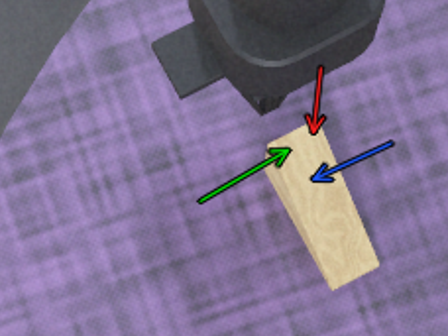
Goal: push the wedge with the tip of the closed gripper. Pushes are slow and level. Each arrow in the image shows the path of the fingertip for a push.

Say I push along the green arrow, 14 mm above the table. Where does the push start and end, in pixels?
From [200, 201] to [287, 150]

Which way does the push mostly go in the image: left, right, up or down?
right

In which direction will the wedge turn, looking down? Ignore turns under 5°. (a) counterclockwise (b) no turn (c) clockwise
c
